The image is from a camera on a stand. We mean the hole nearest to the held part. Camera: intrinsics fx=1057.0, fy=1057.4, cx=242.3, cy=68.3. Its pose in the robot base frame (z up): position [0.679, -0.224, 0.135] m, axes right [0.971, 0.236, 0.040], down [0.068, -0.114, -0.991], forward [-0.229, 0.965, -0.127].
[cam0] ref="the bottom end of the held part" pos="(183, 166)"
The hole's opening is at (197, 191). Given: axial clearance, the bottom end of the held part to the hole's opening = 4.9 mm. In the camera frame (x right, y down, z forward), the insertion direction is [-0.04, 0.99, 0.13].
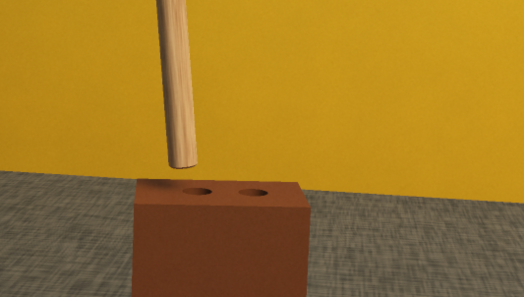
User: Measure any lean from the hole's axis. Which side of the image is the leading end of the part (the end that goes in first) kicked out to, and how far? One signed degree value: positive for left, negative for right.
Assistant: -6°

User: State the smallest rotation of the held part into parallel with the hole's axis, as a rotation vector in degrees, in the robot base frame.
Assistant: [-2, 6, 0]

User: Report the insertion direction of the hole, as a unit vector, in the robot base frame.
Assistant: [0.00, 0.00, -1.00]

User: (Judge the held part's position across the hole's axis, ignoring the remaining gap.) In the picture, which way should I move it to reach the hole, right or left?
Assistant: right

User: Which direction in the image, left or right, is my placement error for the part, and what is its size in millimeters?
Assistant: Left, 3.0 mm

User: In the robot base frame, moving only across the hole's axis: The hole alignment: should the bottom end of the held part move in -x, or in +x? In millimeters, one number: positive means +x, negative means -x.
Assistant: 3.0
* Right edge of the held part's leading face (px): (195, 165)
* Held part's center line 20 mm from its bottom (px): (175, 66)
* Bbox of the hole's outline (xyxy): [182, 187, 212, 195]
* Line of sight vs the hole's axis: 76 degrees
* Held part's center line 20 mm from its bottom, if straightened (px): (186, 66)
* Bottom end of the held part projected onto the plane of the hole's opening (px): (182, 190)
